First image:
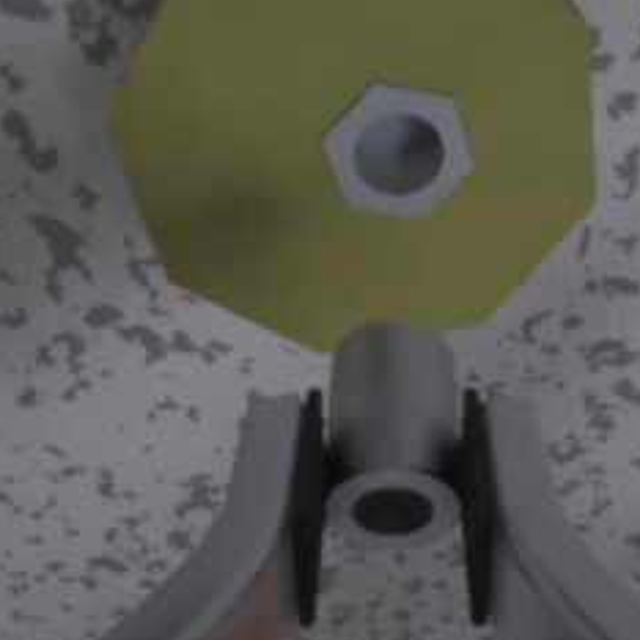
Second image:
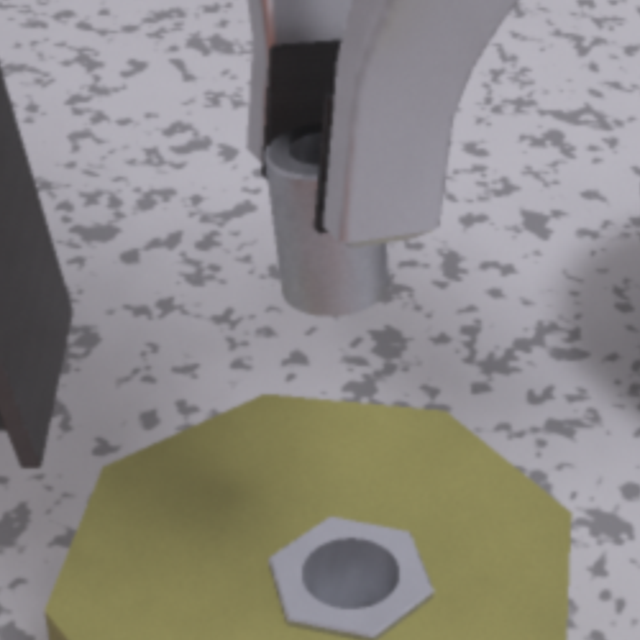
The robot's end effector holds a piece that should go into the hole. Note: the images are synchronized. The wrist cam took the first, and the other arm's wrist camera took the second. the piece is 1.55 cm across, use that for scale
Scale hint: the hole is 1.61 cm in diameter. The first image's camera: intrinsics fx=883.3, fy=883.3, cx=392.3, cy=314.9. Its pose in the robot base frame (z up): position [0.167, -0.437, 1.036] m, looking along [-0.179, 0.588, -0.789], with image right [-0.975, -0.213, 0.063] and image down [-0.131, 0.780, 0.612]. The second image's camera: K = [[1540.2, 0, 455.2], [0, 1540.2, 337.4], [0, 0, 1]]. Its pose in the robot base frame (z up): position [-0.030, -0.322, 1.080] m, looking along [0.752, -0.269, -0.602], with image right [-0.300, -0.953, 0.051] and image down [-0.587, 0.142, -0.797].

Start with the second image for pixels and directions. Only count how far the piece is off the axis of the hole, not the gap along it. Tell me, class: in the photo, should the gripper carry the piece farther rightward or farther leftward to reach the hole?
It should carry it farther rightward.
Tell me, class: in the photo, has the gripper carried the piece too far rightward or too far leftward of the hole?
It has carried it too far leftward.
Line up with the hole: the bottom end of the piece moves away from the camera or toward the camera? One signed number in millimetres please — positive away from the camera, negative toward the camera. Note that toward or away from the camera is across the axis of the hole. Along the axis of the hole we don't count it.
-4
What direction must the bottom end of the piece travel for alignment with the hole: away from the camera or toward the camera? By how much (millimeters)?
4 mm toward
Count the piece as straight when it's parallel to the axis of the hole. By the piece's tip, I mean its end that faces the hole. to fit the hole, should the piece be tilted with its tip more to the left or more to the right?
left
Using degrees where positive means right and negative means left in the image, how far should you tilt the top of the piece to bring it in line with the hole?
5°
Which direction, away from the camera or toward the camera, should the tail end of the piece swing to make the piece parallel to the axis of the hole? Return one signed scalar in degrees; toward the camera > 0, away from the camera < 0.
1
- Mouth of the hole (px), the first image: (398, 155)
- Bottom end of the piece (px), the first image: (392, 365)
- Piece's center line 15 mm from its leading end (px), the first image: (392, 458)
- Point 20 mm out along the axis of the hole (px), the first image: (407, 215)
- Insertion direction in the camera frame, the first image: [-0.06, -0.61, 0.79]
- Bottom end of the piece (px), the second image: (335, 285)
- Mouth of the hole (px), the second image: (350, 572)
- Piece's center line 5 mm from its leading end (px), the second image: (332, 256)
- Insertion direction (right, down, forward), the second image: [-0.05, 0.80, 0.60]
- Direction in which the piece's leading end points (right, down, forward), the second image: [0.04, 0.81, 0.59]
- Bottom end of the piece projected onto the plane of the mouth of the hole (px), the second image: (334, 556)
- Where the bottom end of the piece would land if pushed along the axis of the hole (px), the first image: (373, 160)
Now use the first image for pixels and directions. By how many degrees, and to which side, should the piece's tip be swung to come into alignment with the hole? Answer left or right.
4 degrees, left
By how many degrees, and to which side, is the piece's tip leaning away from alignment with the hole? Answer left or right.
4 degrees, right
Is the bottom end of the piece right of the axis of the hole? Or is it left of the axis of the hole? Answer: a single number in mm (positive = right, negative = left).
-5
